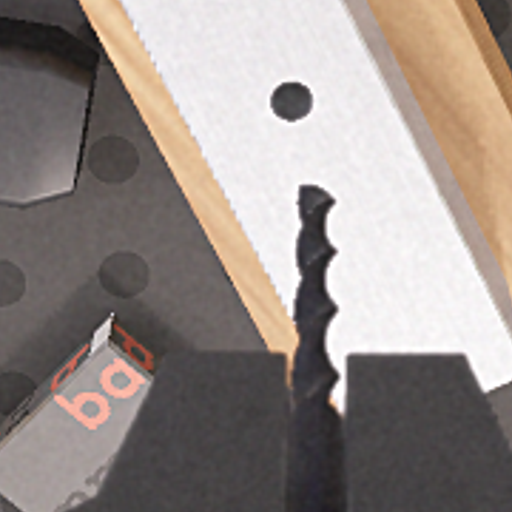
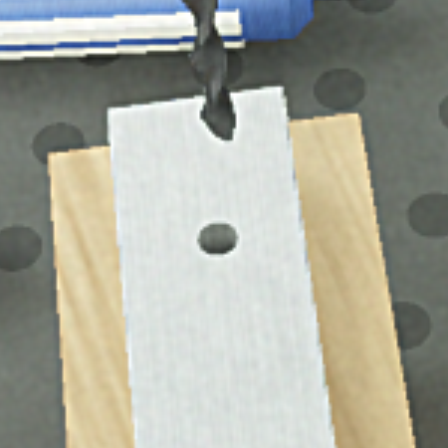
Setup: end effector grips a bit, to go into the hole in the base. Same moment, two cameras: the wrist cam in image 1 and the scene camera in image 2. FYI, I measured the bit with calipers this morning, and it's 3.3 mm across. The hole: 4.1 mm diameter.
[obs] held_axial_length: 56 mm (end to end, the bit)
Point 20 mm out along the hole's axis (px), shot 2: (198, 116)
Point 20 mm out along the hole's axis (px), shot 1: (291, 201)
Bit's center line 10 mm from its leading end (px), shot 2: (209, 61)
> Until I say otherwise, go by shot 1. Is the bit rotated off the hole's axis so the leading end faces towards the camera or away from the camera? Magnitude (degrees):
1 degree away
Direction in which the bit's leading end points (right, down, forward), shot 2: [0.08, 0.63, 0.77]
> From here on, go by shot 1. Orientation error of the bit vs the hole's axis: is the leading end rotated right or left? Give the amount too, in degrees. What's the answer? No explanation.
1 degree right
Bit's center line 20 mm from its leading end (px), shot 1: (316, 325)
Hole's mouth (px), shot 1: (291, 101)
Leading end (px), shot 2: (220, 131)
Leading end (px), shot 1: (317, 194)
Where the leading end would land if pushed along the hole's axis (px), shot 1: (314, 102)
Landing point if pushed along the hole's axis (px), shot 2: (237, 244)
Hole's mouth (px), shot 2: (217, 238)
